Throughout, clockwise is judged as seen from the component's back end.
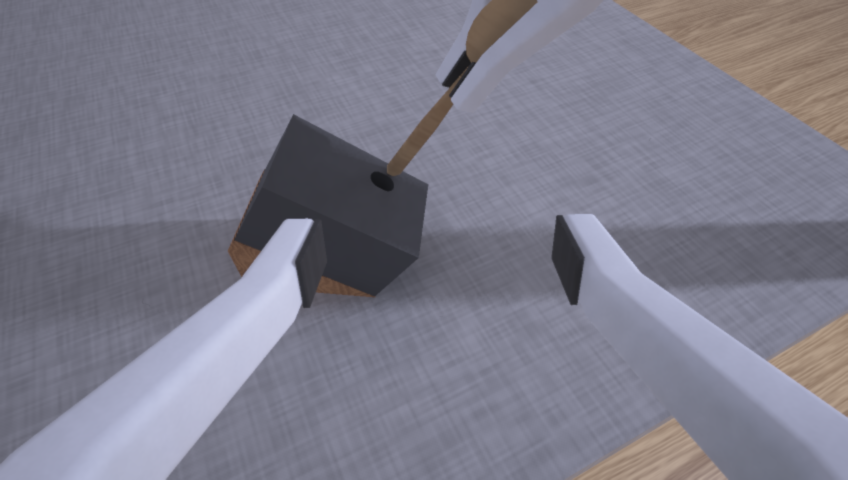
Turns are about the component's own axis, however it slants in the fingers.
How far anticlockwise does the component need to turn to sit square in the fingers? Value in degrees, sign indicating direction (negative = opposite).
29.0

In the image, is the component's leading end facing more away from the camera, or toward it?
away
